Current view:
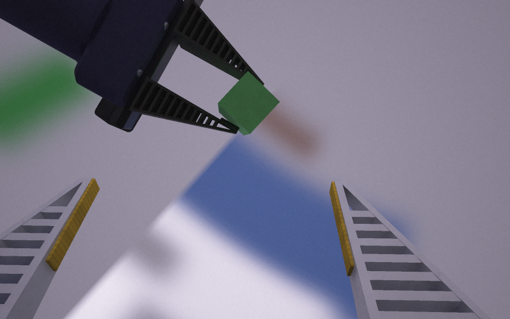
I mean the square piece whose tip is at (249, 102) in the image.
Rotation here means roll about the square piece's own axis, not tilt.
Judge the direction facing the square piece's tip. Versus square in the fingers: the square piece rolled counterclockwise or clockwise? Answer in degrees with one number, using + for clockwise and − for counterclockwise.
+13.5

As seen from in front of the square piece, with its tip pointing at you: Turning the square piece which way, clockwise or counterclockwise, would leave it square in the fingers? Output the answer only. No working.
counterclockwise

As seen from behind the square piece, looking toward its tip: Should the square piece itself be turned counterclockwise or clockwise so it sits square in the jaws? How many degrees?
clockwise, 13.5°

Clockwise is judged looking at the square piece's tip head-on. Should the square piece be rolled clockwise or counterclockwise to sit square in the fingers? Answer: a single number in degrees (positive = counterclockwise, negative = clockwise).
+13.5
